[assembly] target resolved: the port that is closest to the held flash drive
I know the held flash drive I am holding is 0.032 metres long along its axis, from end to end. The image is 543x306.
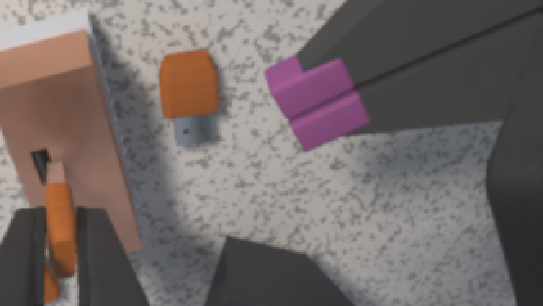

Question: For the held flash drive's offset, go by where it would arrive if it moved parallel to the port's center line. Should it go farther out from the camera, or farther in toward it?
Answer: Farther in toward the camera, 4 mm.
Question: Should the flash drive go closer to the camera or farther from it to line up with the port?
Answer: Closer
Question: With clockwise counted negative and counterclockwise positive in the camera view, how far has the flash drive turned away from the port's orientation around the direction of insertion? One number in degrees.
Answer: -15°
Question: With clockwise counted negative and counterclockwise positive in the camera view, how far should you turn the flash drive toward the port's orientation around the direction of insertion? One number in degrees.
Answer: +15°
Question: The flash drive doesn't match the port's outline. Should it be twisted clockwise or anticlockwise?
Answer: anticlockwise
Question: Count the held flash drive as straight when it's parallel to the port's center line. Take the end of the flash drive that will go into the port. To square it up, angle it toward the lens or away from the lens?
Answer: Away from the lens
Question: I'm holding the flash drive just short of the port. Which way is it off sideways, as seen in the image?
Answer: Right.
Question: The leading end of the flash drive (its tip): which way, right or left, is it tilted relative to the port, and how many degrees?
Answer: Left, 3°
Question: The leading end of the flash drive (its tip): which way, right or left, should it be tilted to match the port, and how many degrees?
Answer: Right, 3°
